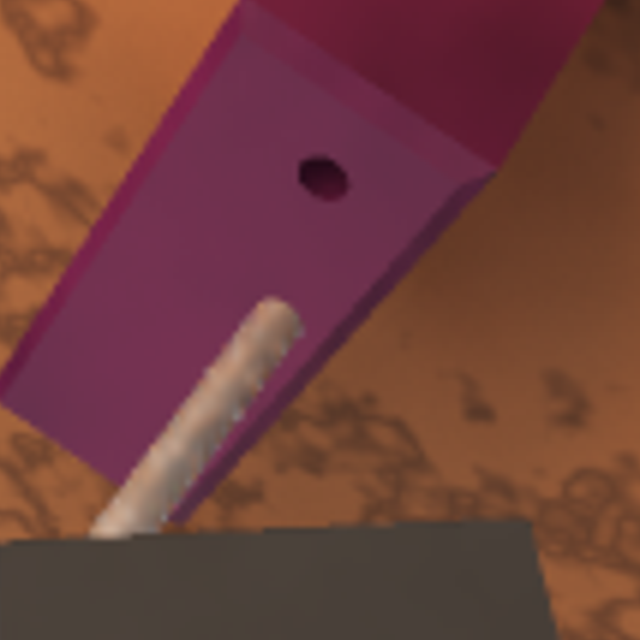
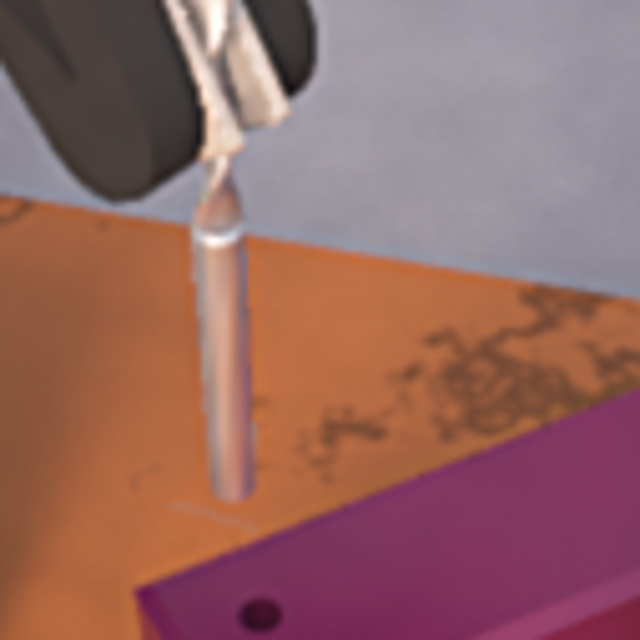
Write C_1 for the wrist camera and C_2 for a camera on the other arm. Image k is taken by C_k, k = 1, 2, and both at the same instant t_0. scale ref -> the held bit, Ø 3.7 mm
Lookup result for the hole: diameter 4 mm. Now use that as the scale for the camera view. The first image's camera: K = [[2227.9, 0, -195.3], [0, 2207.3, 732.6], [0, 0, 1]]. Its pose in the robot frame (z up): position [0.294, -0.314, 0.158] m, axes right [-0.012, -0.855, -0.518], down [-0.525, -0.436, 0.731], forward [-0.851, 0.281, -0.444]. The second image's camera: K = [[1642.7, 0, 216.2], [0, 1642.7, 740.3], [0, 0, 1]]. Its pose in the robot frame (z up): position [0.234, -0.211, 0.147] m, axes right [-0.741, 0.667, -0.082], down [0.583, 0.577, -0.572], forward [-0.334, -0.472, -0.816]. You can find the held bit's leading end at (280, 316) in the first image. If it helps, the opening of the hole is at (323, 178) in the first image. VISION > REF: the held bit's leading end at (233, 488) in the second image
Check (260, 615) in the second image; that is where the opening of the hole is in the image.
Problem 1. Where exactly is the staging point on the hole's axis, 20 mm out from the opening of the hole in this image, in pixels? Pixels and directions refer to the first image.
(203, 355)
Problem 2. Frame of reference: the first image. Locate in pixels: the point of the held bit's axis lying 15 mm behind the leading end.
(178, 456)
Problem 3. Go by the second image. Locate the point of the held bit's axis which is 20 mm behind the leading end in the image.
(222, 298)
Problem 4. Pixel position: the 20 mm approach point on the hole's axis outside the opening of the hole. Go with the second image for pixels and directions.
(245, 451)
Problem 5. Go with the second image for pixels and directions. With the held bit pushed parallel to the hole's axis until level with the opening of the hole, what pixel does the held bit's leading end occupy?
(244, 592)
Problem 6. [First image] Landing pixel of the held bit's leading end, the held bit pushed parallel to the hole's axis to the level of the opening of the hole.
(357, 200)
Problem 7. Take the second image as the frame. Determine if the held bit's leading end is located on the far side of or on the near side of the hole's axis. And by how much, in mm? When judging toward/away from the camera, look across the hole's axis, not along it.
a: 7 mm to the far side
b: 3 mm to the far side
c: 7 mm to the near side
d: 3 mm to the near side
b
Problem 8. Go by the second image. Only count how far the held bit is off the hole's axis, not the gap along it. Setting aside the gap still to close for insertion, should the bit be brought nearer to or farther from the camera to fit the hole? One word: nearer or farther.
nearer
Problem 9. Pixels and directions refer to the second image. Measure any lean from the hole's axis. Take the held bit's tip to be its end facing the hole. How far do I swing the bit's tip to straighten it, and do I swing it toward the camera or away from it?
1.6°, toward the camera
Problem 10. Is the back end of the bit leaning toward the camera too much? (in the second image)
Yes
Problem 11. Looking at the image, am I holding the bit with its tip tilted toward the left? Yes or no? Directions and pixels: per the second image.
Yes
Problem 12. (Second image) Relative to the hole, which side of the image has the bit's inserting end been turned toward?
Left
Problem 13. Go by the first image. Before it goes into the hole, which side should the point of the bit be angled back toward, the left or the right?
It should be angled back toward the left.
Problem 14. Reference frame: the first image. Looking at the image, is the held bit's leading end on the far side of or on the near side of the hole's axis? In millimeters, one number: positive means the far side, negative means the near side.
0
